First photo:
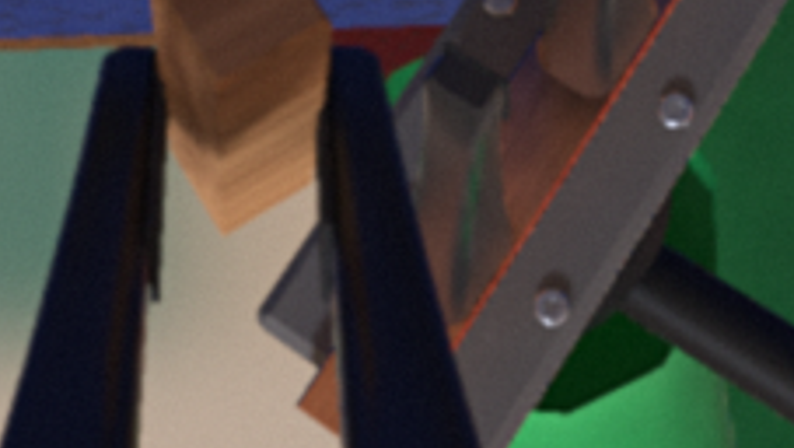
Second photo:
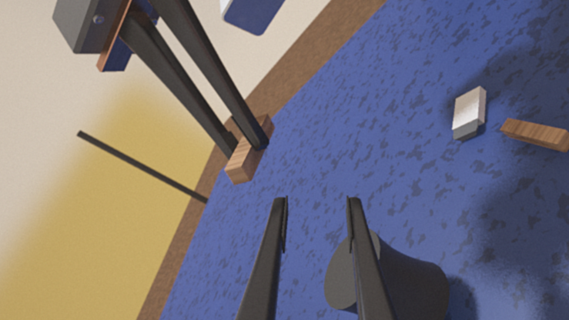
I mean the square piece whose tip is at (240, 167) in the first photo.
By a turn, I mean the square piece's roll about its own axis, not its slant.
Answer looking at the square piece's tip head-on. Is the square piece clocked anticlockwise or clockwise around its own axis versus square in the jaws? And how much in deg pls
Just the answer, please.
31 degrees clockwise
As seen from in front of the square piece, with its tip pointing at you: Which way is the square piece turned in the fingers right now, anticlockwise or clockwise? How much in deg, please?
31 degrees clockwise
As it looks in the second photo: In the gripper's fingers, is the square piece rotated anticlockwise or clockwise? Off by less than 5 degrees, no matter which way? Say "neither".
Clockwise
